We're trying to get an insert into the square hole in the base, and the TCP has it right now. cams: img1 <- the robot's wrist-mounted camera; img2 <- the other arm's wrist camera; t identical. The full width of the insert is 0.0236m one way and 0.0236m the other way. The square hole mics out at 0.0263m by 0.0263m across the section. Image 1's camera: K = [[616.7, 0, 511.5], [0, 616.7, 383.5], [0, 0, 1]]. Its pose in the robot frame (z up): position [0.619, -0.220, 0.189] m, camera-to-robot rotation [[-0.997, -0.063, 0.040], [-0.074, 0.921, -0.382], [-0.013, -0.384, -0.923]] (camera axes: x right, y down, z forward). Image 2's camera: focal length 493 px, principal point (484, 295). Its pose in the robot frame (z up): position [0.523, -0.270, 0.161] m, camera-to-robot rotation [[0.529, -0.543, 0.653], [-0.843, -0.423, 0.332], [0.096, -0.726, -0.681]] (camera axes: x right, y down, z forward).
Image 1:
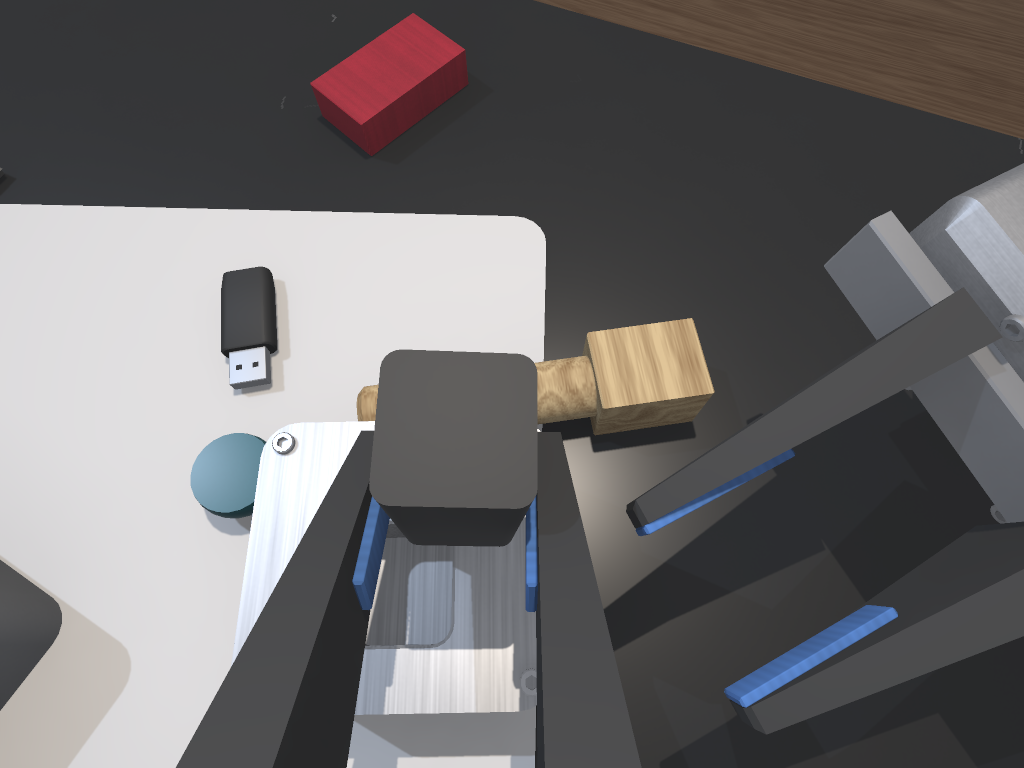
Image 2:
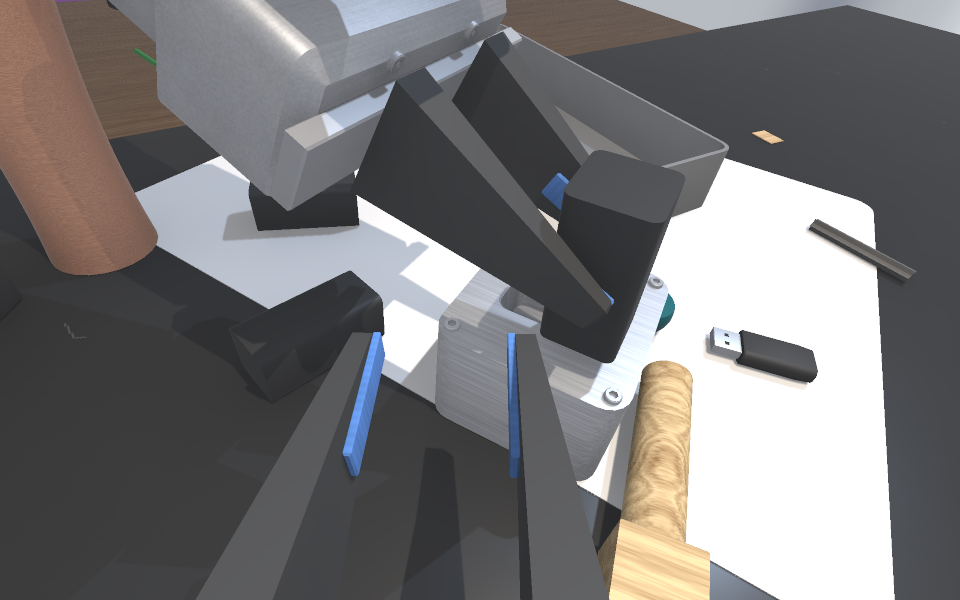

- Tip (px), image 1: (461, 491)
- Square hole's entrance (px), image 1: (393, 582)
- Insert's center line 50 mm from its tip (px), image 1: (456, 426)
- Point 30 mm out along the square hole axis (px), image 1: (362, 567)
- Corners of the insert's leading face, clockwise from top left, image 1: (411, 438), (514, 441), (513, 547), (403, 544)
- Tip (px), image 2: (587, 323)
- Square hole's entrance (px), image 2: (545, 295)
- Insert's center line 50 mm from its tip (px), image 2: (625, 185)
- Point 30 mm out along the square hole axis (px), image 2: (563, 226)
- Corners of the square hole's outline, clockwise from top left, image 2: (526, 262), (592, 288), (568, 333), (496, 303)
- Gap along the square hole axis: 10.1 mm
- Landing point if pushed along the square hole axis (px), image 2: (579, 345)
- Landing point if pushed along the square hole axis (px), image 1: (465, 500)

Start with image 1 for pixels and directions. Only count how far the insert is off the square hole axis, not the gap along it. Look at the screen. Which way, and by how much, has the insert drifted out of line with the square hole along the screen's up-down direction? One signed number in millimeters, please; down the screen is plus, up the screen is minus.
-18.4 mm

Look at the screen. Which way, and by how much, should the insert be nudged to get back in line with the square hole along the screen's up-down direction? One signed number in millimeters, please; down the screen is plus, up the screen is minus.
+18.4 mm

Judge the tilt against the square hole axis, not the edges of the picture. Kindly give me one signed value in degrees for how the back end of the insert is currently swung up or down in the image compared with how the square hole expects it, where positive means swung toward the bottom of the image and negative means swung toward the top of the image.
+2°

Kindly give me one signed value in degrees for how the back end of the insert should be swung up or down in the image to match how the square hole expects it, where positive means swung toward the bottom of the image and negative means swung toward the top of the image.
-2°

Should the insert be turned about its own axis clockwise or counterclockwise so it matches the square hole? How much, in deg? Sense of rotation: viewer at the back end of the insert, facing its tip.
Counterclockwise, 2°

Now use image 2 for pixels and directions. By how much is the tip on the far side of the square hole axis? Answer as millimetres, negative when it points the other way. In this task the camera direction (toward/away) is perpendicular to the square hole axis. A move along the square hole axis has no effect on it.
-18.5
